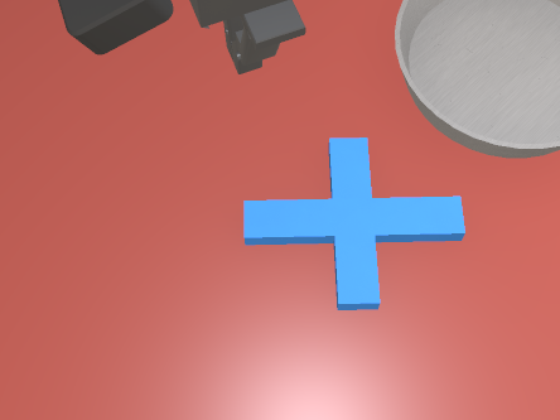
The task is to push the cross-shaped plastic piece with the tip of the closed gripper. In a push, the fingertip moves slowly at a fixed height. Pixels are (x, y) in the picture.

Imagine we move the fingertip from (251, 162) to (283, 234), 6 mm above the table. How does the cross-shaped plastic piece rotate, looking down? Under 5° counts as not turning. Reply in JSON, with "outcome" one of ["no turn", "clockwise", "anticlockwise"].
{"outcome": "anticlockwise"}
